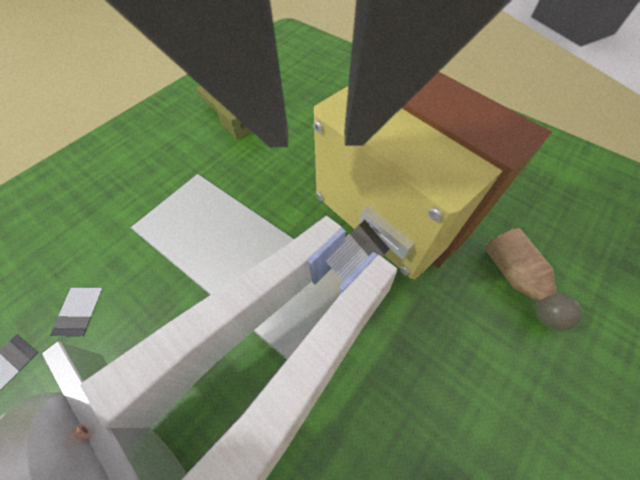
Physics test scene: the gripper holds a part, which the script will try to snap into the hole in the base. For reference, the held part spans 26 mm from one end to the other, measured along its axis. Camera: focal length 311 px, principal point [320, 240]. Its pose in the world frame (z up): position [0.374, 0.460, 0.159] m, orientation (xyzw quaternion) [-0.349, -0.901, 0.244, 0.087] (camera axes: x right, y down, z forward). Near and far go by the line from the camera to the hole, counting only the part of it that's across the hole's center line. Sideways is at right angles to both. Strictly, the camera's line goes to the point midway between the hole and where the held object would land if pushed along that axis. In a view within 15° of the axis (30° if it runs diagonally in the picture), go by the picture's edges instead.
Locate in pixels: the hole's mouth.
[382, 235]
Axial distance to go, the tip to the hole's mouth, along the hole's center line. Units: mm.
2 mm
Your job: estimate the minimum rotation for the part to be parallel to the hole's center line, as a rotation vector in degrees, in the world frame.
[0, -1, -4]
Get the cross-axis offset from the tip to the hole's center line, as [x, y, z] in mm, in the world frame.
[0.0, 1.5, -1.1]
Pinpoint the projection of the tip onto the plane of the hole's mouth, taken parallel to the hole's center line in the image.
[380, 231]
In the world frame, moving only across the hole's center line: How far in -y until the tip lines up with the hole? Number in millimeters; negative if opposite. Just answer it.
-2
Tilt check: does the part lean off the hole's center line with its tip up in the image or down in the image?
up
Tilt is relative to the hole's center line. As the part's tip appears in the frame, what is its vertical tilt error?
Tip tilted up
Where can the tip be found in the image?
[377, 234]
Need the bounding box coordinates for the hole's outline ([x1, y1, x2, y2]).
[367, 222, 398, 248]
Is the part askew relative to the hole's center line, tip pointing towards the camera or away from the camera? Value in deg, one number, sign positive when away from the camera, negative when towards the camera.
0
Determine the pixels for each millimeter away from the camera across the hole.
1.1
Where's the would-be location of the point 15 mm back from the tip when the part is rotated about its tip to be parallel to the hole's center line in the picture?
[352, 255]
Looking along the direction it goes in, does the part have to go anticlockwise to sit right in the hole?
Yes
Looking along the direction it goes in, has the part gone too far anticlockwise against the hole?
No
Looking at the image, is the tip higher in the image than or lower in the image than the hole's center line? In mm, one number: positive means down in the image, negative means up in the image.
-2
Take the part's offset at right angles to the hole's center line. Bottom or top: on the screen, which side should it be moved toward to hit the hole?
bottom
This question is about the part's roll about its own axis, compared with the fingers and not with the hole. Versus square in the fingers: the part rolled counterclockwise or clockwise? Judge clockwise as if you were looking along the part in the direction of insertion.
clockwise
